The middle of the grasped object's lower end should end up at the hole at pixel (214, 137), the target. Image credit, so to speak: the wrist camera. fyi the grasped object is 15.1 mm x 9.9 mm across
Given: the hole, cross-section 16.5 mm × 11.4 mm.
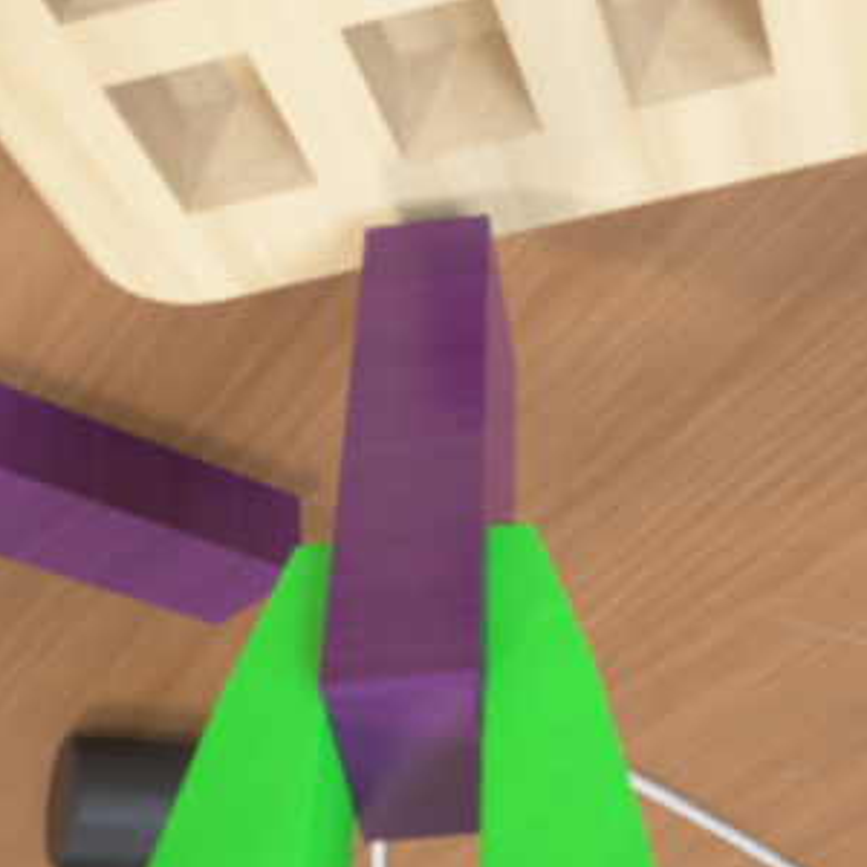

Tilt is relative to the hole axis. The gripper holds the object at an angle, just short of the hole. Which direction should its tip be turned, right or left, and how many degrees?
Left, 6 degrees
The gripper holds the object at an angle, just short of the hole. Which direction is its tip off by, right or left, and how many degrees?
Right, 6 degrees
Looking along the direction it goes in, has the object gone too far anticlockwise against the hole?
No
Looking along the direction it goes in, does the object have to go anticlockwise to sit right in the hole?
Yes
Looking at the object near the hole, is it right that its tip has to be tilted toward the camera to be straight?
Yes
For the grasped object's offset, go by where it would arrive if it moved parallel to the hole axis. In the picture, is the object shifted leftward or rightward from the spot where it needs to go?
It's shifted rightward.
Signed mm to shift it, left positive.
17.1 mm
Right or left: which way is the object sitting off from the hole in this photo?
right
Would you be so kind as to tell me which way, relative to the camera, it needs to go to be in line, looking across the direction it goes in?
Toward the camera
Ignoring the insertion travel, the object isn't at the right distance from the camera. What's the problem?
It's too far from the camera.
